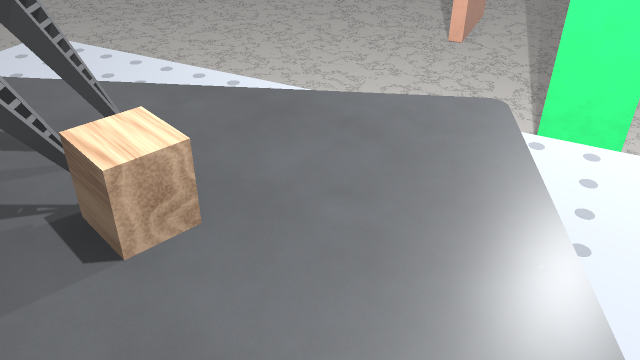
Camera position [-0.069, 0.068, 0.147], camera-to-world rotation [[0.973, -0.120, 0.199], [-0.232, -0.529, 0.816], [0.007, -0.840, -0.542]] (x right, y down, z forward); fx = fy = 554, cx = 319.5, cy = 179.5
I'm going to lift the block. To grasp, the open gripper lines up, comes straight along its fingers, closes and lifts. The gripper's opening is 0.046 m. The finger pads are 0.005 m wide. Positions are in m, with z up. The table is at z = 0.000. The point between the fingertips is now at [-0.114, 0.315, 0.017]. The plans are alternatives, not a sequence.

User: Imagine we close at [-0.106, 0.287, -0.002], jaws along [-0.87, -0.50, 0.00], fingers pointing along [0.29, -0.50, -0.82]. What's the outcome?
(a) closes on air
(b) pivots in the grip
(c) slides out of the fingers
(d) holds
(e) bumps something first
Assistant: e

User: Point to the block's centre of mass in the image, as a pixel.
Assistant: [133, 179]

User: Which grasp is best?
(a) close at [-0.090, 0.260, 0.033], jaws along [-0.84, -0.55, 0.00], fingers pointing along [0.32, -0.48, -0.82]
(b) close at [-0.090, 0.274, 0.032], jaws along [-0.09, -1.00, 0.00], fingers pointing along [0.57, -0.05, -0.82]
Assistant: (a)

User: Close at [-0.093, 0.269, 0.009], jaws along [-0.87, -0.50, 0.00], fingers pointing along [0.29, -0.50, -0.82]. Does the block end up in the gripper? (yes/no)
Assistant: yes

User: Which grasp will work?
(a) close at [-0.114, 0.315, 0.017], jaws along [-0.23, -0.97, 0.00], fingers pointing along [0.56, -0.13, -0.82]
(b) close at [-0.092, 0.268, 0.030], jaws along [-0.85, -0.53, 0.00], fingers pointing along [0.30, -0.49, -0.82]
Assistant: (b)

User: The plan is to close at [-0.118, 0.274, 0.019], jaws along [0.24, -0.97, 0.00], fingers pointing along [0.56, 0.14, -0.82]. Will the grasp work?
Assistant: No.

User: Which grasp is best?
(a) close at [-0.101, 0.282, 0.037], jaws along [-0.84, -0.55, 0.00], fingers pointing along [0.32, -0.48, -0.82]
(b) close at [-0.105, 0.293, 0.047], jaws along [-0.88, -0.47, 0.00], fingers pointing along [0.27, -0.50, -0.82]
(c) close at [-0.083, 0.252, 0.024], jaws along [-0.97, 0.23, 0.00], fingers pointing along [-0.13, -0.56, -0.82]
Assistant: (a)
